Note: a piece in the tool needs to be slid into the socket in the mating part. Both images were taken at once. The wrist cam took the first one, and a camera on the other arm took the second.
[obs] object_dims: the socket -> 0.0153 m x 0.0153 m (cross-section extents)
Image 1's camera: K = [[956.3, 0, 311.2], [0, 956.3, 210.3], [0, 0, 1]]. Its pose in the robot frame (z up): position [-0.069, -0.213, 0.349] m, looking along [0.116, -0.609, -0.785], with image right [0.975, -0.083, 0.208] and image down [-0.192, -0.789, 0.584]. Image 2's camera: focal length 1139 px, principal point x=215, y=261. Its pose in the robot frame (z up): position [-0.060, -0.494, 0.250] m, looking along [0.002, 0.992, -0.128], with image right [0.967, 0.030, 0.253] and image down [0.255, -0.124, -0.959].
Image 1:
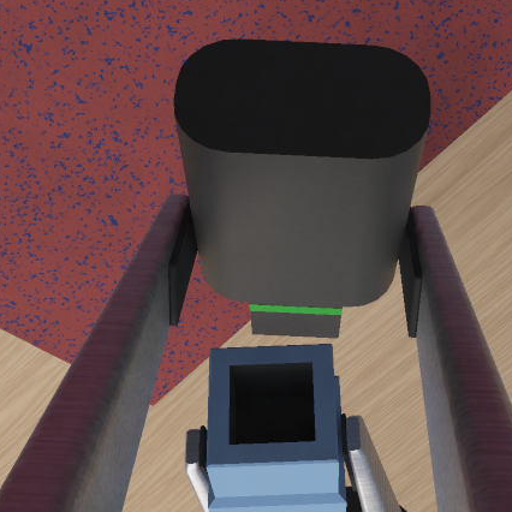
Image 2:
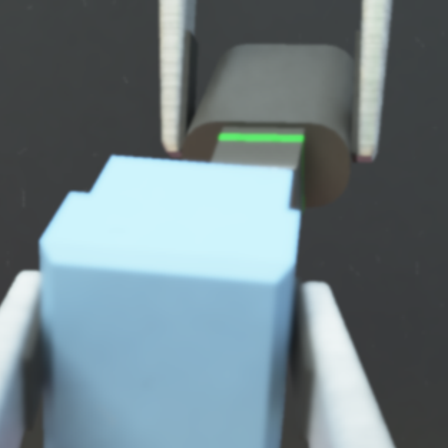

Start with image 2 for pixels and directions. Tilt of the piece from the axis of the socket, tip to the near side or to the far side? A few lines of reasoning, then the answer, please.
Tip at x=254, y=205
50 mm back along its center line: x=284, y=89
If it were straight, that would be at x=273, y=111
The difference has a component of 24.7 px to the near side
At about 4.97 px/mm, that's 24.7 / 4.97 = 5.0 mm
Its tail end leans asin(5.0 / 50) = 6° that way, so its tip points to the far side
Answer: Far side

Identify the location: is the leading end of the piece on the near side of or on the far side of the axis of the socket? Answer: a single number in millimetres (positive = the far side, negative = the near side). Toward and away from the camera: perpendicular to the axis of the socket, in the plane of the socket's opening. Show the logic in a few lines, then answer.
Image 2: tip at x=254, y=205, socket at x=198, y=244
Image 1: tip at x=297, y=298, socket at x=271, y=402
Let g be the gap along the axis, d the offset away from image 2's camera, and s the offset to the right in image 2
s ≈ 6.4 mm
In image 2 it looks 8.4 mm out along the axis: 0.42 g - 0.91 d + 0.05 s = 8.4
In image 1 it looks 15.5 mm out along the axis: 0.4 g + 0.91 d + 0.07 s = 15.5
Solving: g = 28.2 mm, d = 4.1 mm
Answer: 4.1

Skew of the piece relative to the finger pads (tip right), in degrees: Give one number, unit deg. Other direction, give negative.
0

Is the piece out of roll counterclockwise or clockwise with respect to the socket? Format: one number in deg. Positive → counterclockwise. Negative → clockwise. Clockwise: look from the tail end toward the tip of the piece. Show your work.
Across its tip, its midline runs from x=213, y=204 to x=295, y=206
Matched to the socket, that would run from x=213, y=201 to x=295, y=209
So it's rolled about 4° clockwise
Answer: -4

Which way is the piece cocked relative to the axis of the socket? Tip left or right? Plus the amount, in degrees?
1 degree left

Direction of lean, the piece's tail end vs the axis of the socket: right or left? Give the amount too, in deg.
1 degree right
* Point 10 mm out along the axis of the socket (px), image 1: x=268, y=378
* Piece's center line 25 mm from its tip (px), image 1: x=299, y=222
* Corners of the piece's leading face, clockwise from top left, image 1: x=260, y=261, x=338, y=264, x=336, y=338, x=254, y=334
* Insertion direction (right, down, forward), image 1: [0.02, 0.57, 0.82]
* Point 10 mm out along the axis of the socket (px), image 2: x=206, y=216
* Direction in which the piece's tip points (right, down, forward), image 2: [-0.15, 0.49, -0.86]
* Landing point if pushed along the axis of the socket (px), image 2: x=238, y=283
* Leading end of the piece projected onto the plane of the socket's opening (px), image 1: x=301, y=375

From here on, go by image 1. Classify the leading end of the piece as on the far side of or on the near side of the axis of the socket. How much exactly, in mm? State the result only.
4.7 mm to the far side

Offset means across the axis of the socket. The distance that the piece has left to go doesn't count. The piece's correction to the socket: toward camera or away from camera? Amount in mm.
Toward camera, 4.7 mm.
